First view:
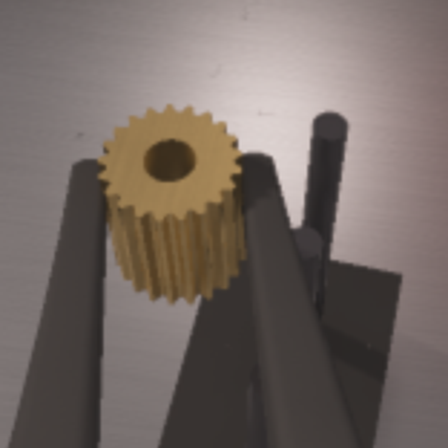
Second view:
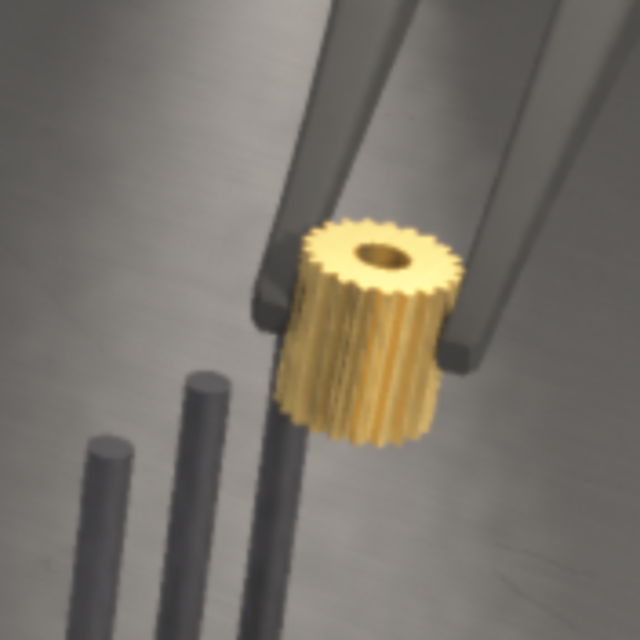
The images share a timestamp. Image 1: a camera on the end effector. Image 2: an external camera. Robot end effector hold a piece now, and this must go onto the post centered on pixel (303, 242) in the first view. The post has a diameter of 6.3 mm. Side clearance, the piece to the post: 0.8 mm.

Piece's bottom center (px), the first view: [180, 247]
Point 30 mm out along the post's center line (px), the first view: [315, 121]
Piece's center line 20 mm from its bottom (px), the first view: [171, 171]
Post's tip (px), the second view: [208, 381]
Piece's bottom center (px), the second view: [352, 407]
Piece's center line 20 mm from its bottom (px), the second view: [379, 274]
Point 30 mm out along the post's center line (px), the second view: [233, 181]
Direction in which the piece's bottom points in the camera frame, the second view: [-0.09, 0.90, 0.43]
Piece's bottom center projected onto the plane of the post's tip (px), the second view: [352, 411]
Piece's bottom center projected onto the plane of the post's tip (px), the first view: [180, 250]
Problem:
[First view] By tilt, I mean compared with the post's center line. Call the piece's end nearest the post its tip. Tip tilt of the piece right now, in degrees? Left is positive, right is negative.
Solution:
-3°
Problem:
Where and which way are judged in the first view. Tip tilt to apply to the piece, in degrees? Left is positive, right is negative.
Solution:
+3°
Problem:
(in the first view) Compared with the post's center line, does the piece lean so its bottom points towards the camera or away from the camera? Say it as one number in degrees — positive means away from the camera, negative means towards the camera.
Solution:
0
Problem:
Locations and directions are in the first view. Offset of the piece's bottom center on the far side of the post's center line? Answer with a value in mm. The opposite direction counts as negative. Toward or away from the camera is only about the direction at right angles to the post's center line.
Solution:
-2.5
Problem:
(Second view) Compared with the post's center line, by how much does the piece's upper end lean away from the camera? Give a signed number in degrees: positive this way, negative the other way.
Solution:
0
